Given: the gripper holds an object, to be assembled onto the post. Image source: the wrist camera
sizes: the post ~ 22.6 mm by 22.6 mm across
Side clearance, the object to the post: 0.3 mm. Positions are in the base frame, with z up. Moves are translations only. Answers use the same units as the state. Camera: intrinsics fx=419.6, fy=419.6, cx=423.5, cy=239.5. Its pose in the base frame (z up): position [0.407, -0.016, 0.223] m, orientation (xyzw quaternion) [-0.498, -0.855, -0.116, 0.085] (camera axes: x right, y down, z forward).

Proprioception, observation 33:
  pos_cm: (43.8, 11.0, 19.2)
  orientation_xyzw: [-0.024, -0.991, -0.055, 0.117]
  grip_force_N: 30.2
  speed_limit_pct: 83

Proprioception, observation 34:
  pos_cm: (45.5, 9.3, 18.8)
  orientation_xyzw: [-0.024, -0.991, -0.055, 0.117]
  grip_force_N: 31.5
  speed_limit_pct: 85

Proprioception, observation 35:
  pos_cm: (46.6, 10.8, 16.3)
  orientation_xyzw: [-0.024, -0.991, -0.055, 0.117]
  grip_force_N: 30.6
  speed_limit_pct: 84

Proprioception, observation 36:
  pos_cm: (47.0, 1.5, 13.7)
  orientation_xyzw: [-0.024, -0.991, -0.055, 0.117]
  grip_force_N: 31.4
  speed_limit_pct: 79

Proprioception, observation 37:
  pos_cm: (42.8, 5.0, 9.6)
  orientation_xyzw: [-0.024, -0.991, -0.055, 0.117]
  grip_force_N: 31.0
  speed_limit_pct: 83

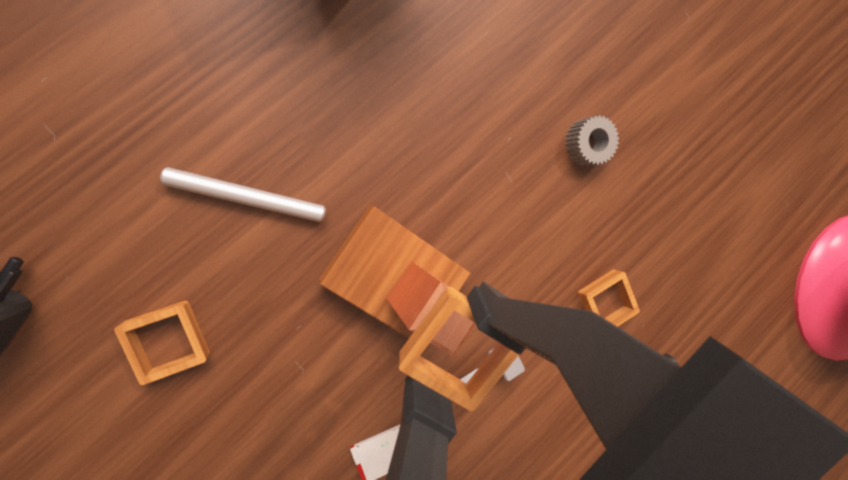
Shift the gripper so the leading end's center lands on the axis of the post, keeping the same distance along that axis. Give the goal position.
(42.6, 5.4, 9.6)

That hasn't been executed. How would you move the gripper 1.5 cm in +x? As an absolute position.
(44.3, 5.0, 9.6)
